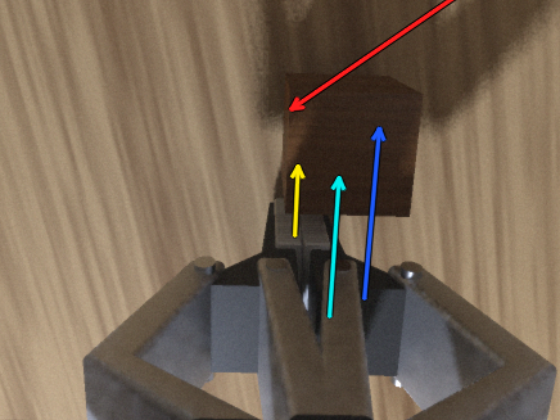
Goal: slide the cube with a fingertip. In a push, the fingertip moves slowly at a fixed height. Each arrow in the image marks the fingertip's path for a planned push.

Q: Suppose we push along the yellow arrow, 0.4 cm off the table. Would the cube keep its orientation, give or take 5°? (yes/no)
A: no
